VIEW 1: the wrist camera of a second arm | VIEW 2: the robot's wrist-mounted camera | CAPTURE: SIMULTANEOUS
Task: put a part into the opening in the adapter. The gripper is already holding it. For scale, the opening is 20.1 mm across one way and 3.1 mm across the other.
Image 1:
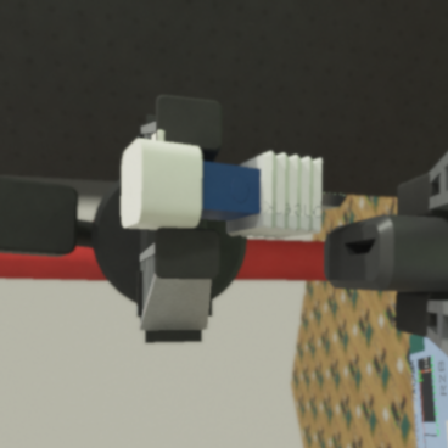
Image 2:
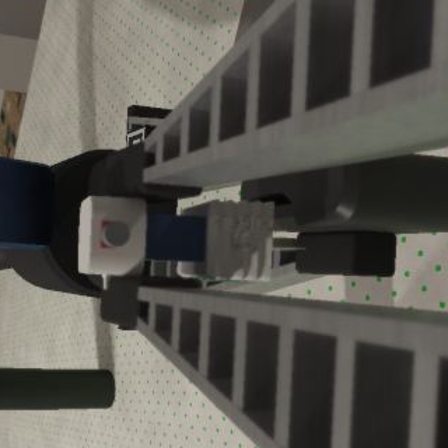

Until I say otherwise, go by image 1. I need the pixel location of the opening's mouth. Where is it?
(358, 247)

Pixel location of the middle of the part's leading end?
(329, 204)

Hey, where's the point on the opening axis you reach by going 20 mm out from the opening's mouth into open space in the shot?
(272, 244)

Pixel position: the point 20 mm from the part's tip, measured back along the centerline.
(253, 197)

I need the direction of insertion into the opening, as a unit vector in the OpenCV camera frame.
[0.93, 0.01, 0.36]

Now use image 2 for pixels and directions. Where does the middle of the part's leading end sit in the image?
(288, 244)

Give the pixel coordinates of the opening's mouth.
(266, 200)

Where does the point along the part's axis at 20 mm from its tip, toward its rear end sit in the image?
(202, 240)

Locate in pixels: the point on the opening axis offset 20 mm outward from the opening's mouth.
(193, 195)

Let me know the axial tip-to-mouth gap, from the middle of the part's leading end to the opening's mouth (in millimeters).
3 mm

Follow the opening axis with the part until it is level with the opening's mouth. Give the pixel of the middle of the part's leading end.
(299, 245)

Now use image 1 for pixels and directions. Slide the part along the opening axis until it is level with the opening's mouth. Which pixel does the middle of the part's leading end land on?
(340, 205)

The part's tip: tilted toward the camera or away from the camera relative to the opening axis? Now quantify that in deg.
Away, 11°

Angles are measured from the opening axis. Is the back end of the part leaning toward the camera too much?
Yes

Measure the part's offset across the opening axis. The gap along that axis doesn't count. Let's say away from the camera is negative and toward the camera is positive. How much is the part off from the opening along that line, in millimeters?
-15 mm

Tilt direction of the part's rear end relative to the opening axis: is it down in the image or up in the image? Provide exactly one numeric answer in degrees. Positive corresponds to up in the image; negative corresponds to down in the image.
+1

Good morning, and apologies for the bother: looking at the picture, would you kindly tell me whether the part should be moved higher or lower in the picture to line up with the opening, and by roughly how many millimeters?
Lower, by 10 mm
